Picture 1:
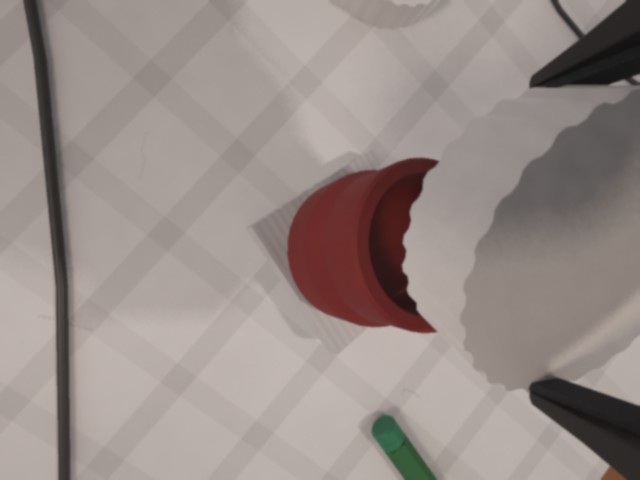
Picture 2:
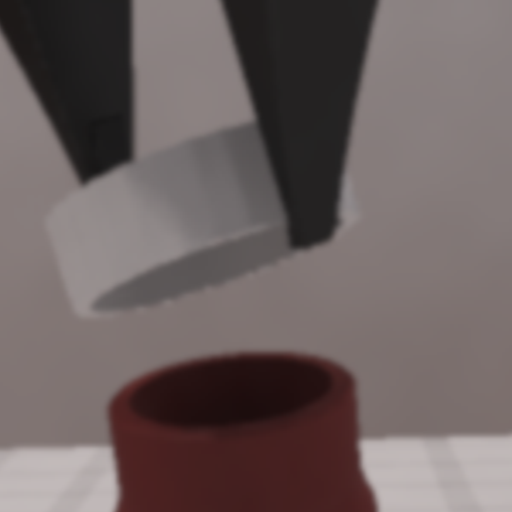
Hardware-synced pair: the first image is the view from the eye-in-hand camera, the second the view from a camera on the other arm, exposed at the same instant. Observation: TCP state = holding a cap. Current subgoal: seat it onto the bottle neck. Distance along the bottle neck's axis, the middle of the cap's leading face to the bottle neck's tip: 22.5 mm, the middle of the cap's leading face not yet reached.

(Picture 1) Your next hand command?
Swing the cap's back end 25° up in the image and 6° away from the camera, pivoting on its leading end. Shift the cap 1.8 mm down in the image and 1.9 mm toward the camera. Then push it straight on.
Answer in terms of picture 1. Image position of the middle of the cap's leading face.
(519, 228)
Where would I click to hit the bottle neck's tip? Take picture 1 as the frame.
(431, 244)
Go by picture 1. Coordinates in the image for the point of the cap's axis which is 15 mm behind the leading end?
(597, 262)
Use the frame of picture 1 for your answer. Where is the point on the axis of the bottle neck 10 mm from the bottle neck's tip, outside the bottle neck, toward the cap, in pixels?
(462, 241)
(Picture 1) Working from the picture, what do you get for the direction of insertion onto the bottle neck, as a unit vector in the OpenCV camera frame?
[-0.39, 0.06, 0.92]
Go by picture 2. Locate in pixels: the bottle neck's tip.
(230, 390)
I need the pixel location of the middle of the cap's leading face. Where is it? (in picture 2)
(216, 266)
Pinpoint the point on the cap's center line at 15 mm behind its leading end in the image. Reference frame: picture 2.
(188, 179)
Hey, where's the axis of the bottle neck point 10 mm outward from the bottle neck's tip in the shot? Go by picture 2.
(224, 334)
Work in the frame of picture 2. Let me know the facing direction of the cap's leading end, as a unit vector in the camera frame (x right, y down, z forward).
[0.31, 0.95, 0.05]
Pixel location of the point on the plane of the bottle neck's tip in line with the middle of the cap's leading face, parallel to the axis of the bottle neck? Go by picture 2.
(229, 395)
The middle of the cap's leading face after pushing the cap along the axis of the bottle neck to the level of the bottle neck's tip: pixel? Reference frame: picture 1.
(437, 236)
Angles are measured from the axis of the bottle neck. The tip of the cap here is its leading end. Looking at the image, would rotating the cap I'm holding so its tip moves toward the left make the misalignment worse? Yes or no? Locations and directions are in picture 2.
No
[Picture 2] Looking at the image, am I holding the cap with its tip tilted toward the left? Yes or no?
No
